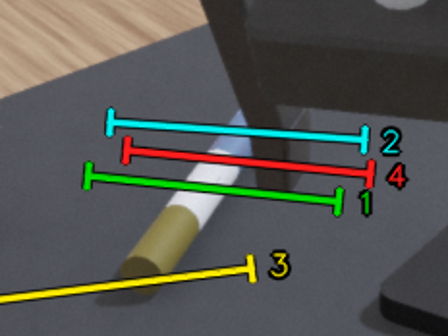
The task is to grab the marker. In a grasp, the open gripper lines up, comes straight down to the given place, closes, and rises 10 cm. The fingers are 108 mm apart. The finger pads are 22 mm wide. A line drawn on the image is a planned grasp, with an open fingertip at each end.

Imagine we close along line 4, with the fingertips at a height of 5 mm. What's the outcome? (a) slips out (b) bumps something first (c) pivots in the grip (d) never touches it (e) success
e
